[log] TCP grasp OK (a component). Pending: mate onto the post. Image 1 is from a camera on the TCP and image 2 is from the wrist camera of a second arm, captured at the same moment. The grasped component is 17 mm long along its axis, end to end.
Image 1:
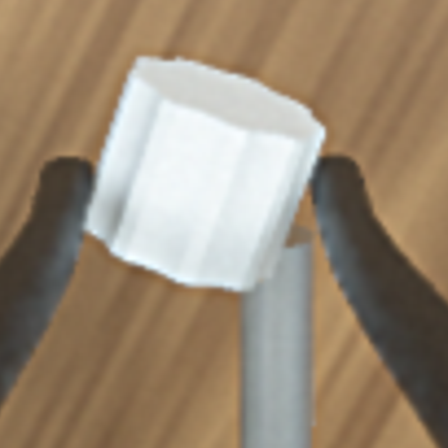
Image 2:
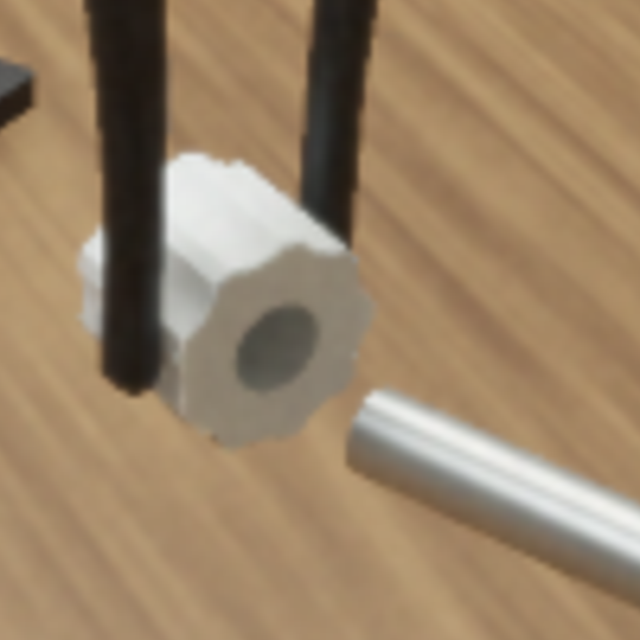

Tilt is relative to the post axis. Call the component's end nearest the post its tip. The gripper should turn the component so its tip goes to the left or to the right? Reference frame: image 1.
So the tip goes to the right.

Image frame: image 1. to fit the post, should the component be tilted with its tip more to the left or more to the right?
right

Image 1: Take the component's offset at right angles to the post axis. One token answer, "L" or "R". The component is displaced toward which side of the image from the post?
L

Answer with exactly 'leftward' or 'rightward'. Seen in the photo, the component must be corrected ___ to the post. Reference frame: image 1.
rightward

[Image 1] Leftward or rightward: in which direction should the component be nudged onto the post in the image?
Rightward

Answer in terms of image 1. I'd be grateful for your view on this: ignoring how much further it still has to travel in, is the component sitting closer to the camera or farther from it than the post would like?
closer
